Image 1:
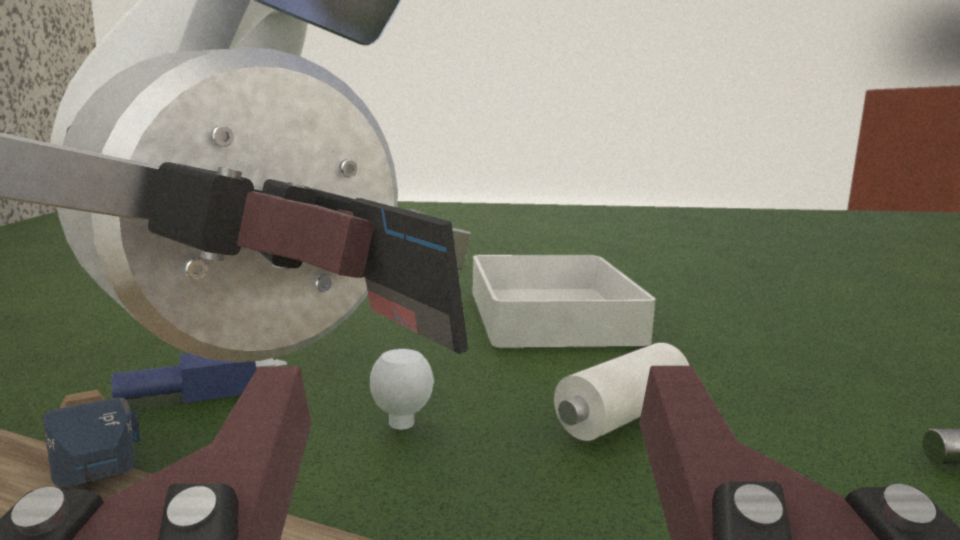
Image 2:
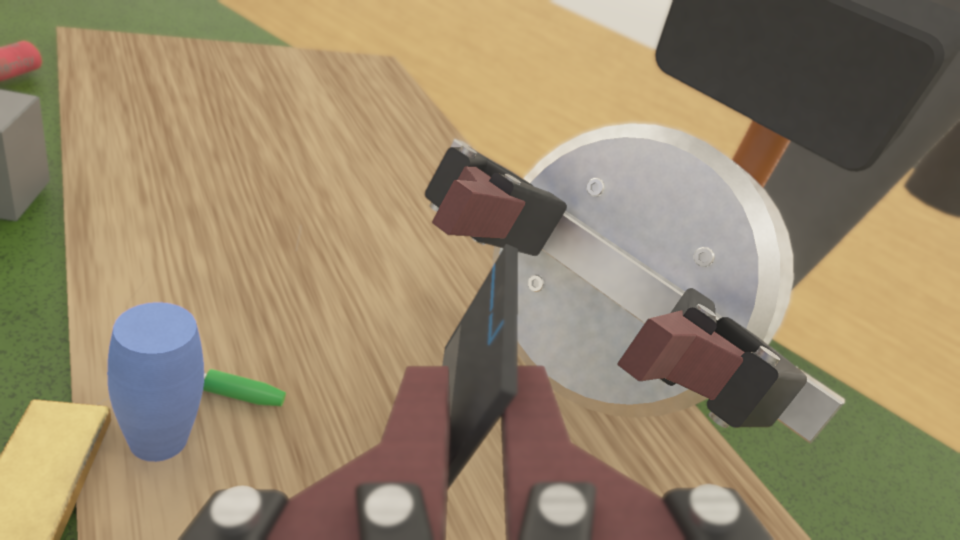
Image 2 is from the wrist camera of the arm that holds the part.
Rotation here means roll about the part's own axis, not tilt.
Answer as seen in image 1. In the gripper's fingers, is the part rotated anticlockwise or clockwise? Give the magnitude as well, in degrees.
anticlockwise, 25°
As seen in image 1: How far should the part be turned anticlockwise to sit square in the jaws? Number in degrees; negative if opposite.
-25
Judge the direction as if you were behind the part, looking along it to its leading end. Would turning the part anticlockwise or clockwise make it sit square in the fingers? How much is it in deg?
anticlockwise, 25°
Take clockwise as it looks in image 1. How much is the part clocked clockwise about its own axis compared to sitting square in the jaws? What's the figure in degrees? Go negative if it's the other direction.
-25
